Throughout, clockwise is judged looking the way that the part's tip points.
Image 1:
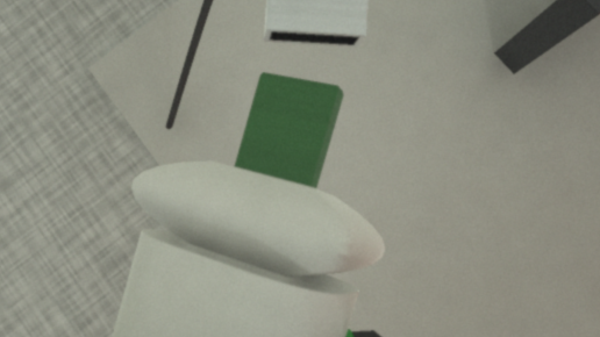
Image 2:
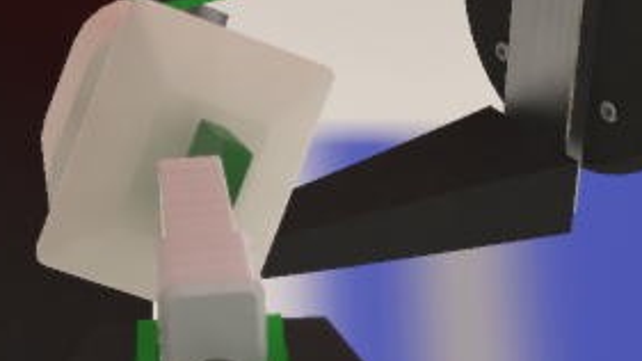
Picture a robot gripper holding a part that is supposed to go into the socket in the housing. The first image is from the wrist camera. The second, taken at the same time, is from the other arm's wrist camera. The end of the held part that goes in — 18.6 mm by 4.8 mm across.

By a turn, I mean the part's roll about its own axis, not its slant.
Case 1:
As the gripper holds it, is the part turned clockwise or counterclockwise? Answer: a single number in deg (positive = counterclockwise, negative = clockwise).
27
